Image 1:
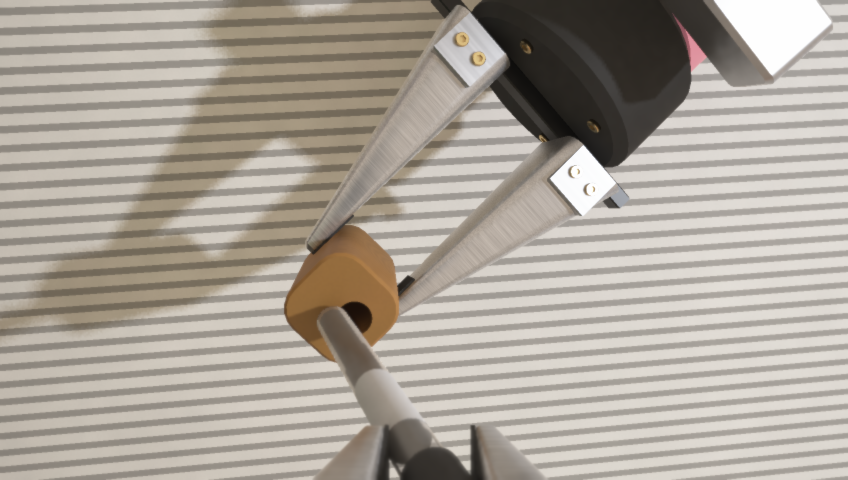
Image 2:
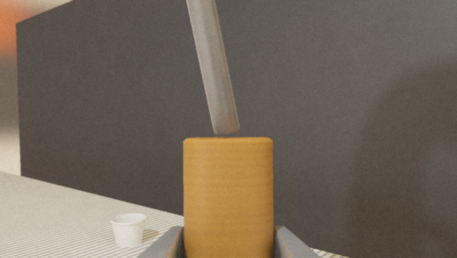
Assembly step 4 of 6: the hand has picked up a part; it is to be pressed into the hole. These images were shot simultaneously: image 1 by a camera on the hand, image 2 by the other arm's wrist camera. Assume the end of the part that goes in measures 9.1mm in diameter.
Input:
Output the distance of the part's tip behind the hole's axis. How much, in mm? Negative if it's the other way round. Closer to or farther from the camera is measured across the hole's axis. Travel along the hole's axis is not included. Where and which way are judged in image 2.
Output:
4.4

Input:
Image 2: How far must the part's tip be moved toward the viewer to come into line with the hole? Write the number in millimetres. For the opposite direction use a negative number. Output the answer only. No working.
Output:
4.4

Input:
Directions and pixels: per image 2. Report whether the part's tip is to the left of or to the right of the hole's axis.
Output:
Right

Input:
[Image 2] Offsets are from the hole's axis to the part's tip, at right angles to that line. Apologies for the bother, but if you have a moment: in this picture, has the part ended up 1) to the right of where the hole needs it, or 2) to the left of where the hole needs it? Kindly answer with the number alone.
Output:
1

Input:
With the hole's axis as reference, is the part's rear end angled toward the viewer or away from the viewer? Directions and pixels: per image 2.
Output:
Toward

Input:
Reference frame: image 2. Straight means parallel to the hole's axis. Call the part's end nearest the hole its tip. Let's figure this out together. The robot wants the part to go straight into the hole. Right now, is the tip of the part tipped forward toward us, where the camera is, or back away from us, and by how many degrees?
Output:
Back away from us, 10 degrees.
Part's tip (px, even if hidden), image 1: (332, 320)
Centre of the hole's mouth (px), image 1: (354, 318)
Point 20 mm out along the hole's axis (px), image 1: (351, 340)
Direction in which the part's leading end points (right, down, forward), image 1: [-0.32, -0.19, 0.93]
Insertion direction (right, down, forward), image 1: [-0.07, -0.18, 0.98]
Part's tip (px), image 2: (227, 131)
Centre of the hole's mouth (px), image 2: (214, 138)
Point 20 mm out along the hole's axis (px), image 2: (213, 78)
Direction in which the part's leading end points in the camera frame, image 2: [0.19, 0.97, 0.17]
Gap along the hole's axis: 2.1 mm
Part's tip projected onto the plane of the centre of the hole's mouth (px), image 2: (227, 137)
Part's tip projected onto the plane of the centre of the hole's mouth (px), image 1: (332, 318)
